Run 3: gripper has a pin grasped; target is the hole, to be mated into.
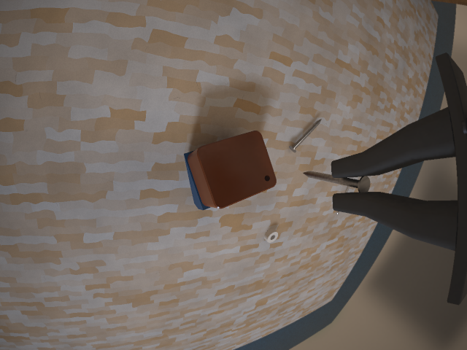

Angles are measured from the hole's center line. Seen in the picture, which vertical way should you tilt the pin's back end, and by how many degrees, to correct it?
Up, 11.2°

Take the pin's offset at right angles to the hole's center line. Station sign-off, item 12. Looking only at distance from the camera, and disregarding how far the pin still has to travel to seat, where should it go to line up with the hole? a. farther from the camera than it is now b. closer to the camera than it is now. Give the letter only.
b
